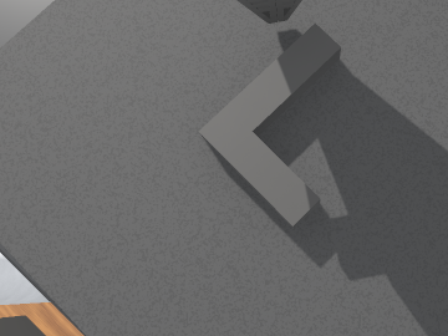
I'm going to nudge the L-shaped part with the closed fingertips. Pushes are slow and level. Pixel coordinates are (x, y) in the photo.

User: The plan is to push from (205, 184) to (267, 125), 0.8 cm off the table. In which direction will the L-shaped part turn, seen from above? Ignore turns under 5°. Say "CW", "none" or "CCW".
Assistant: none
